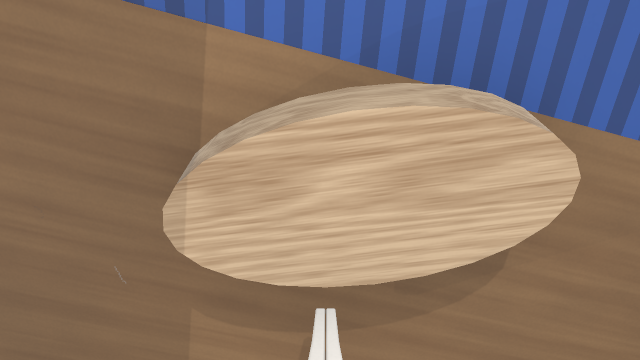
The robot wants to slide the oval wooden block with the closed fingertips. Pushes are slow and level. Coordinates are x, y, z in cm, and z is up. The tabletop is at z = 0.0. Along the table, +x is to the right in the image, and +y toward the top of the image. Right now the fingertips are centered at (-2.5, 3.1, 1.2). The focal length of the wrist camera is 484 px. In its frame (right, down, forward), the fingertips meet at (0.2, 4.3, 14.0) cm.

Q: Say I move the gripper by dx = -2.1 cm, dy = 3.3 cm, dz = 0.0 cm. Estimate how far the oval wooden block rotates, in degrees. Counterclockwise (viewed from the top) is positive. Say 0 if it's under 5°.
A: -24

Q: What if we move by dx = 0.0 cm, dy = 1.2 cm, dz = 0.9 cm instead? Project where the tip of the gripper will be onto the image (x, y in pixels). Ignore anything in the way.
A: (325, 318)
